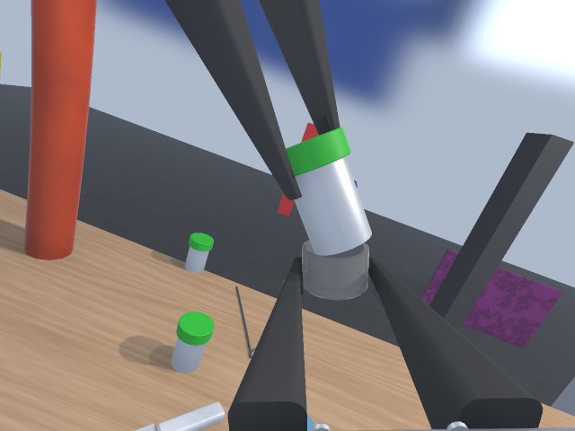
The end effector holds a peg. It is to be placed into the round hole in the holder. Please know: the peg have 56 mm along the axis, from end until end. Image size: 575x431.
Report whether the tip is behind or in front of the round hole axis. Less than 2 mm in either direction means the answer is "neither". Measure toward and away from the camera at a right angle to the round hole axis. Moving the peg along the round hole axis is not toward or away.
In front
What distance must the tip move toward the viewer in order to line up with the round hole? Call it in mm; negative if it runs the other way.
-10.4
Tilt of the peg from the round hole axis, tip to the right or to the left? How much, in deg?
Right, 20.0°
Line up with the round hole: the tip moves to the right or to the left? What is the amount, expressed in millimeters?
Left, 4.0 mm
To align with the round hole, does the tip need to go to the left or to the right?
Left
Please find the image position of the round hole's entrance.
[335, 246]
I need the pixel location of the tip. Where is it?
[342, 241]
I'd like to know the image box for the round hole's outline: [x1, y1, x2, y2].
[306, 237, 364, 257]
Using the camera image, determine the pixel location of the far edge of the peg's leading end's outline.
[342, 232]
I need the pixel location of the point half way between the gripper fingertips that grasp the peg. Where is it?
[320, 185]
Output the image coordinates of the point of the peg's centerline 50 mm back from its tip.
[309, 152]
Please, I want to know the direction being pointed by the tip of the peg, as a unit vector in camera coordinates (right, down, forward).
[0.36, 0.92, 0.18]
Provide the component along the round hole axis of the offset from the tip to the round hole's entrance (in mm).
6.8 mm
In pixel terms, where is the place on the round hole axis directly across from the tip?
[335, 235]
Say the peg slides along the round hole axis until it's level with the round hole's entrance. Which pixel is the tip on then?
[342, 253]
